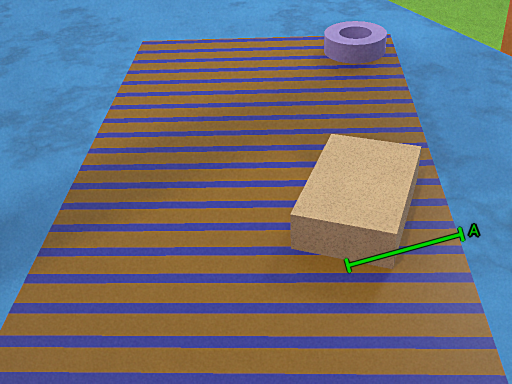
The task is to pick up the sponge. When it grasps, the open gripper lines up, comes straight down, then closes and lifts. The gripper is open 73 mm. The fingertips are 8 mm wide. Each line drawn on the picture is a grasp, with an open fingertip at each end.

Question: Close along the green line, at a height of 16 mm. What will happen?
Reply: A finger catches its edge, and pushes it aside.
